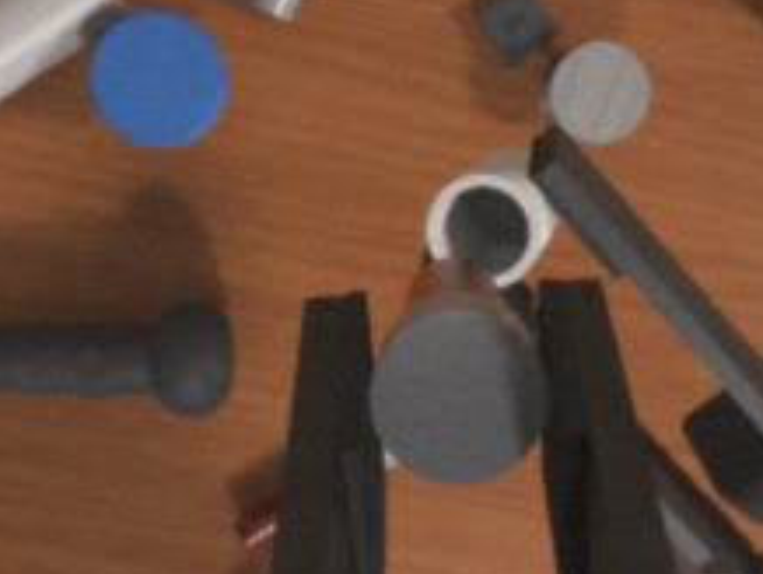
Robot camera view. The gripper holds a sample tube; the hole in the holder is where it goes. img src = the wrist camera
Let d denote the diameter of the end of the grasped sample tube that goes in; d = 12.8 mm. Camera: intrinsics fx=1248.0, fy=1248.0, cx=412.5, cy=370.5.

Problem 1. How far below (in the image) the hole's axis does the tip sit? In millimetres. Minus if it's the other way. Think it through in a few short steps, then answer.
Tip at [452, 303], hole at [483, 232]
Gap along the axis ≈ 26.8 mm
Pushed straight in, it lands at [484, 264]
Its miss has a component of 32.0 px toward the bottom of the picture
Scale that way ≈ 6.37 px/mm
Offset = 32.0 / 6.37 = 5.0 mm
Final answer: 5.0
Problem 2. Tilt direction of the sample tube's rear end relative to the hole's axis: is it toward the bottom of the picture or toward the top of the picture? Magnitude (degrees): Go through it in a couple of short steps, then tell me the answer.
Tip at [452, 303]
50 mm back along its center line: [457, 370]
If it were straight, that would be at [360, 417]
The difference has a component of 49.2 px toward the top of the picture
At about 9.85 px/mm, that's 49.2 / 9.85 = 5.0 mm
Its rear end leans asin(5.0 / 50) = 6° that way, so its tip points toward the bottom of the picture
Final answer: Up, 6°
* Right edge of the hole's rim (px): [530, 234]
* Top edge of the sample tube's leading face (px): [453, 260]
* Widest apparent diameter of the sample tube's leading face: 85 px
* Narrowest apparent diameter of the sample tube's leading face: 83 px
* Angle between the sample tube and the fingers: 23°
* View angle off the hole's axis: 13°
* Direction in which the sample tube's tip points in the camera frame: [0.02, -0.18, 0.98]
